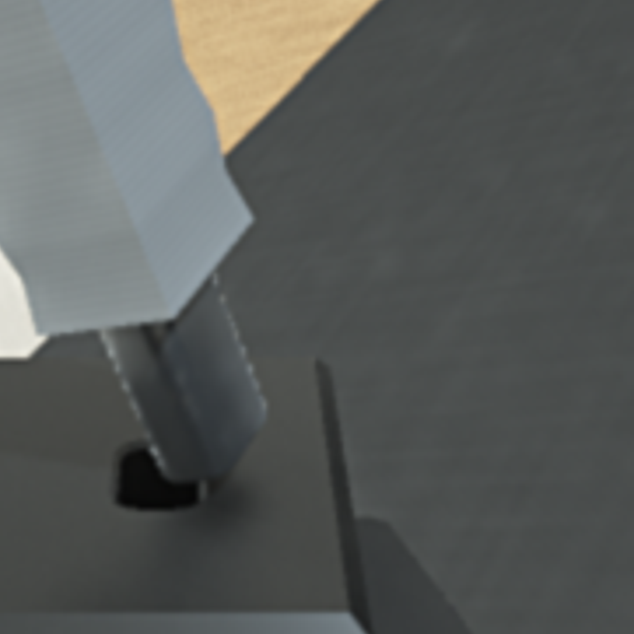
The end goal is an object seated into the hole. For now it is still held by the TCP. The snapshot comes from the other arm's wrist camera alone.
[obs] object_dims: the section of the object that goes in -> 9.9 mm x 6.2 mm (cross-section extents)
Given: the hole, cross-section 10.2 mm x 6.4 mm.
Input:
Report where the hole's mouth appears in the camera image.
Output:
(158, 473)
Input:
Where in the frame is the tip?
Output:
(217, 445)
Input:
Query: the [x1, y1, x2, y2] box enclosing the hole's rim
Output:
[115, 442, 200, 507]
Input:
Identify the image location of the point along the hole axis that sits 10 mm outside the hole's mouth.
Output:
(156, 355)
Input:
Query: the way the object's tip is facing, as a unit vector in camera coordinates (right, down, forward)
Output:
[0.34, 0.78, 0.52]
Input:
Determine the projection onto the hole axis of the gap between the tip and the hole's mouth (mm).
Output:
2.4 mm
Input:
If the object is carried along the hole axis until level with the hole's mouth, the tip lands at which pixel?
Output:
(217, 472)
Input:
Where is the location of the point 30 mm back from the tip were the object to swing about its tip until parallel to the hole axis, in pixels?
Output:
(218, 42)
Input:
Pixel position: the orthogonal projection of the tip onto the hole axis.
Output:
(158, 446)
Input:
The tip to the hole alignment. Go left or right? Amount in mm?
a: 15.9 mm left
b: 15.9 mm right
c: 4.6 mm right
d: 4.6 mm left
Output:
d
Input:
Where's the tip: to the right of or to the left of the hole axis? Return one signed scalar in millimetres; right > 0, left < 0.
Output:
4.6
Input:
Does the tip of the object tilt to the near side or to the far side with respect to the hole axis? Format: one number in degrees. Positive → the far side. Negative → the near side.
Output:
1
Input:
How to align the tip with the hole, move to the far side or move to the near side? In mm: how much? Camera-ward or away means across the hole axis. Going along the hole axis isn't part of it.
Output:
Near side, 0.1 mm
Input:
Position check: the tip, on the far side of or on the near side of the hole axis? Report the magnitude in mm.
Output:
Far side, 0.1 mm
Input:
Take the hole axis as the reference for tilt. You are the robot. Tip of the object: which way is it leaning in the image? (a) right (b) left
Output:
a
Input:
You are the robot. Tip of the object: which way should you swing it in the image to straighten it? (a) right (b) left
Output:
b
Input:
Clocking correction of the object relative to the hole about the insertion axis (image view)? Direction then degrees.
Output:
CCW 25 deg
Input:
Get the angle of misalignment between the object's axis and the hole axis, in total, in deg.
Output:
20°
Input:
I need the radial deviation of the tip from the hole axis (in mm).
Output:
4.6 mm
